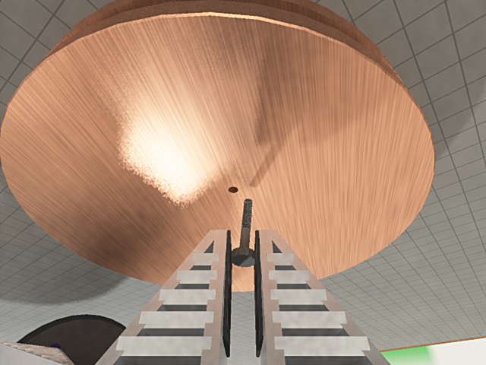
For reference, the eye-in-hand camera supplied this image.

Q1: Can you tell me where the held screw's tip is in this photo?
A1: (248, 201)
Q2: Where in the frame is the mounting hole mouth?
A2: (233, 189)
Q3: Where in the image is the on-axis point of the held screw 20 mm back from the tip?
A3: (243, 254)
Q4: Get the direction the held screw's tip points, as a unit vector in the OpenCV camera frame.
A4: [0.08, -0.72, 0.69]
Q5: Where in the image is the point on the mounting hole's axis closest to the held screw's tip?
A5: (233, 197)
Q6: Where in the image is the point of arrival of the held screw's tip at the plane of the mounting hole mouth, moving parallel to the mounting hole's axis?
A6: (248, 193)
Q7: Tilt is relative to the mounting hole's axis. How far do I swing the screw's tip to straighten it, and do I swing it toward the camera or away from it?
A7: 3°, toward the camera
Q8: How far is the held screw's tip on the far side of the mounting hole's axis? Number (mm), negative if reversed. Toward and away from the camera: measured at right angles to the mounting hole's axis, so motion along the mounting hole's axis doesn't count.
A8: 2
